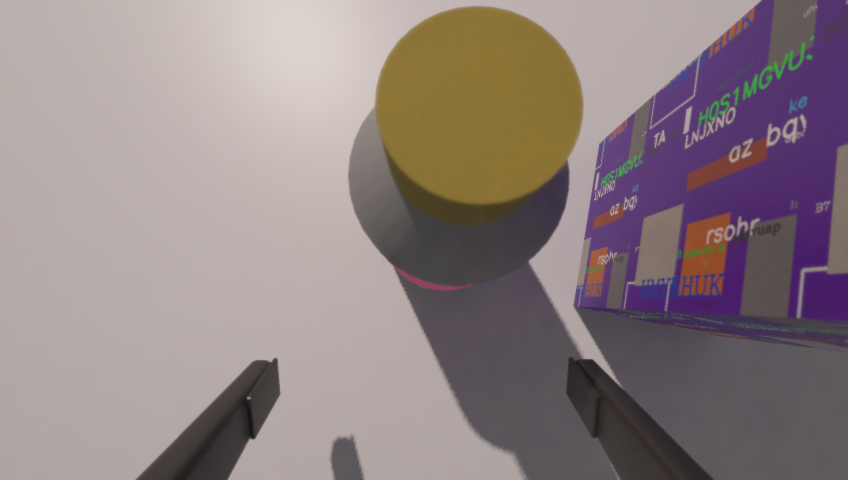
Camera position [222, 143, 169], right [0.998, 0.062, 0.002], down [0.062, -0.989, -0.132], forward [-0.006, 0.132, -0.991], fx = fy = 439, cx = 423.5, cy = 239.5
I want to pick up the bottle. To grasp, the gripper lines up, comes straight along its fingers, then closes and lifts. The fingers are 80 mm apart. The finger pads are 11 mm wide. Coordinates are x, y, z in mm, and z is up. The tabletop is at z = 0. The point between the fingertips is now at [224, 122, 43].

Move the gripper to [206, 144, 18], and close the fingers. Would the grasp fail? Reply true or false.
true

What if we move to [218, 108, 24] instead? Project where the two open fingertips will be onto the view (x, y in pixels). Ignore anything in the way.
[276, 411] and [529, 410]

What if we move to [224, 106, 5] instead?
[308, 403] and [532, 402]

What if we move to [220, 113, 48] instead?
[253, 412] and [556, 411]

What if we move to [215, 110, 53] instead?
[227, 430] and [545, 429]

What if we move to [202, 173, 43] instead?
[224, 191] and [496, 190]

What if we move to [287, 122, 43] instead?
[507, 390] and [795, 389]
